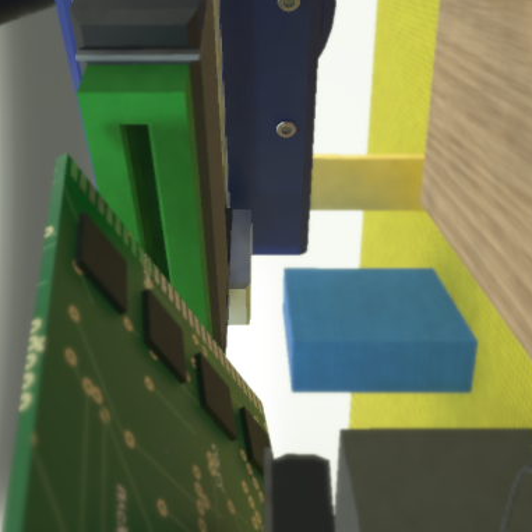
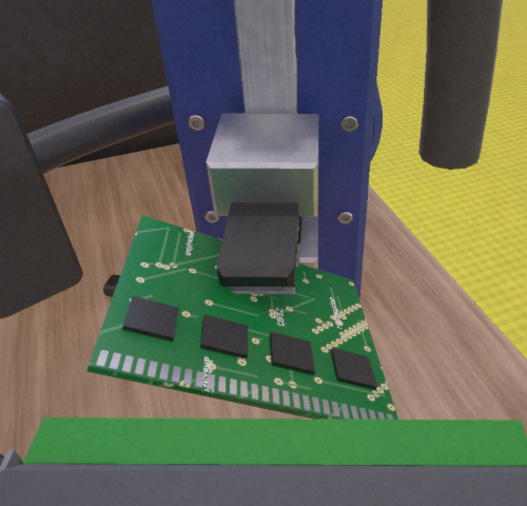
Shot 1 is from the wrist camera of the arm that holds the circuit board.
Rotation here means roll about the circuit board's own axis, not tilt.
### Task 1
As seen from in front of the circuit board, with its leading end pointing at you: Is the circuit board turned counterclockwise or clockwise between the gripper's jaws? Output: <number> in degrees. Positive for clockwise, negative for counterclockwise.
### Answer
25
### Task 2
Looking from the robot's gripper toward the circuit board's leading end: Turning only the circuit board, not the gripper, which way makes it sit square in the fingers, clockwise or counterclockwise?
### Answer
clockwise
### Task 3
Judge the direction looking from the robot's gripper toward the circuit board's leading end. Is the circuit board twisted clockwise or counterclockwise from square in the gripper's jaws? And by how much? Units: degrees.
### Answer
counterclockwise, 25 deg
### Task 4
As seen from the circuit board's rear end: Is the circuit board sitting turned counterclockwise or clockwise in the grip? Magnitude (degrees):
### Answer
counterclockwise, 25 deg
